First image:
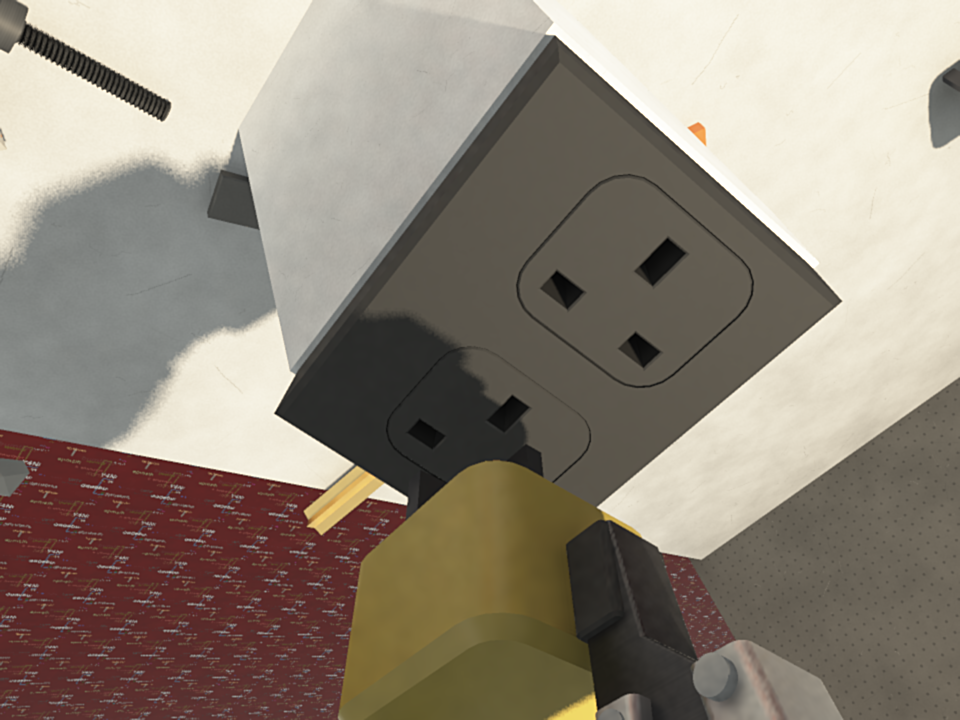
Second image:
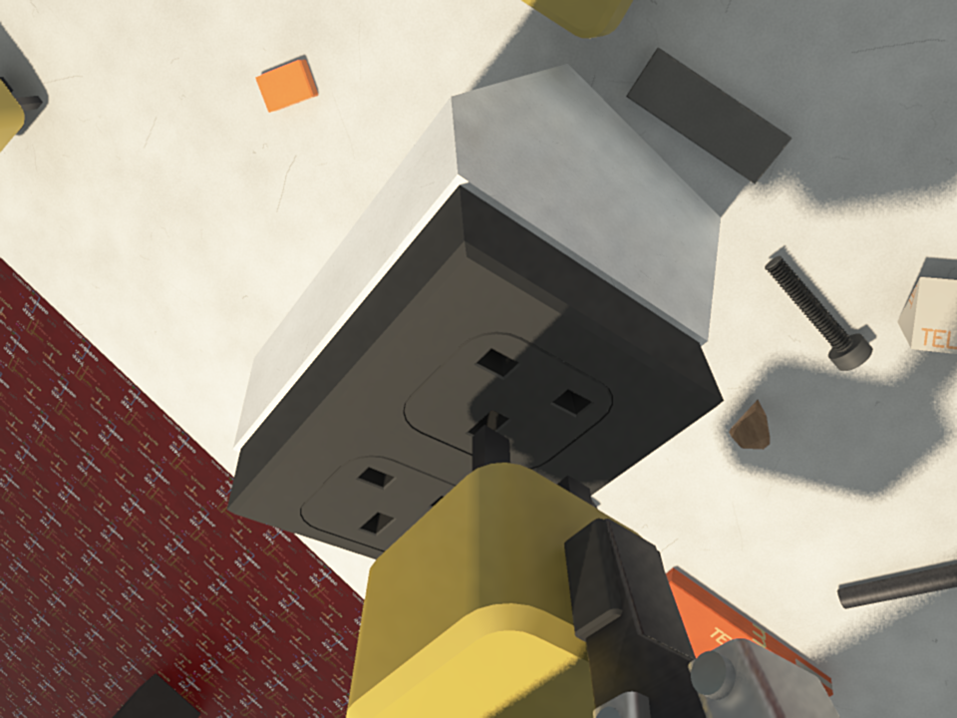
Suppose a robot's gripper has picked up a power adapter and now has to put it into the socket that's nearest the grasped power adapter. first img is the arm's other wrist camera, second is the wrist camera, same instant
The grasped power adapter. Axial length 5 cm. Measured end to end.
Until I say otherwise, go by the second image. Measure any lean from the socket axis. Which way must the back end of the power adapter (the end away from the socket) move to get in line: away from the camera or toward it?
Away from the camera

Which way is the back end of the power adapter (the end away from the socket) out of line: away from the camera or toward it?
Toward it

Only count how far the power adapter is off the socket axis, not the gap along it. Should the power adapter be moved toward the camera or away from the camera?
toward the camera

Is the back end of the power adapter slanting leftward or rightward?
It slants leftward.

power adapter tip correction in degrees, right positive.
-3

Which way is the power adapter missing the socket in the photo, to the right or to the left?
It's missing it to the left.
